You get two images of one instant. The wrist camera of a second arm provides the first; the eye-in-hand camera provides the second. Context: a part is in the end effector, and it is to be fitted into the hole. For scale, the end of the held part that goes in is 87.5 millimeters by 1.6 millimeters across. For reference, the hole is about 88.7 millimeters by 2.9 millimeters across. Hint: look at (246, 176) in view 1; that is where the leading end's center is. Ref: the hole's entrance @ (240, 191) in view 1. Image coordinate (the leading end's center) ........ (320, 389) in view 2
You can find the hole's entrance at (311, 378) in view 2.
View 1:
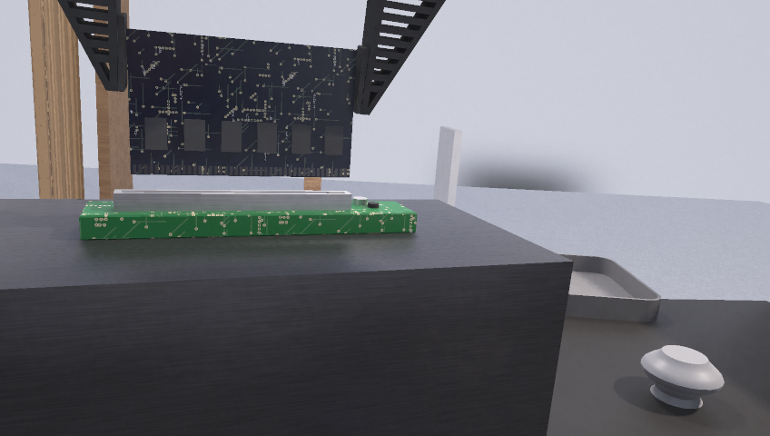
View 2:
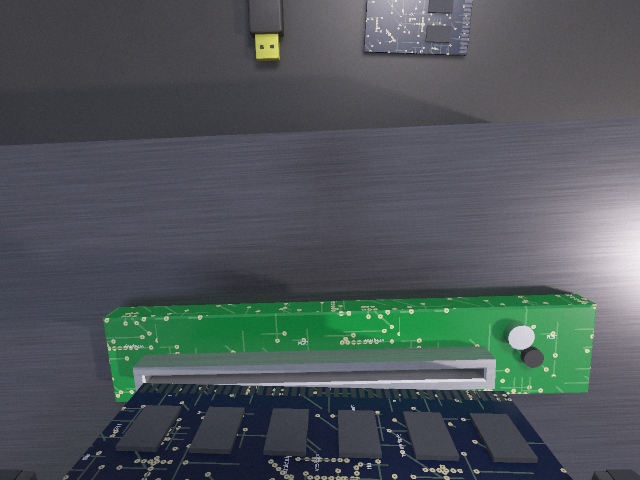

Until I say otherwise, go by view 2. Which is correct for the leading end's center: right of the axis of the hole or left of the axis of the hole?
right
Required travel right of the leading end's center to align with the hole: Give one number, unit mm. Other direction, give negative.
-2.4
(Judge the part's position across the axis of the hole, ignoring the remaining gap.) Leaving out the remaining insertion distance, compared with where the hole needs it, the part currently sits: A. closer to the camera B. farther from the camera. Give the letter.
A
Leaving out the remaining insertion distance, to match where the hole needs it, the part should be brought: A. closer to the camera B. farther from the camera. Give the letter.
B
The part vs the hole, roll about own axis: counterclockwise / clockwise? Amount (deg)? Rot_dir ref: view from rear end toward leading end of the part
clockwise, 2°
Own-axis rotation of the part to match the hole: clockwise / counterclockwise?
counterclockwise
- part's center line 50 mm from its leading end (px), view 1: (248, 49)
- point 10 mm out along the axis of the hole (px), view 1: (240, 167)
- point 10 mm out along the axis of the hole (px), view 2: (310, 401)
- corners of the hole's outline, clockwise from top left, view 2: (147, 376), (481, 369), (480, 379), (148, 386)
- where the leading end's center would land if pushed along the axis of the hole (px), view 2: (321, 374)
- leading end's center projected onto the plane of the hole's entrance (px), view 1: (246, 191)
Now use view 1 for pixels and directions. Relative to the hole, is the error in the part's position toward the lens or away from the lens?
Away from the lens
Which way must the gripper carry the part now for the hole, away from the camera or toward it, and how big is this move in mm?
Toward the camera, 1.2 mm.
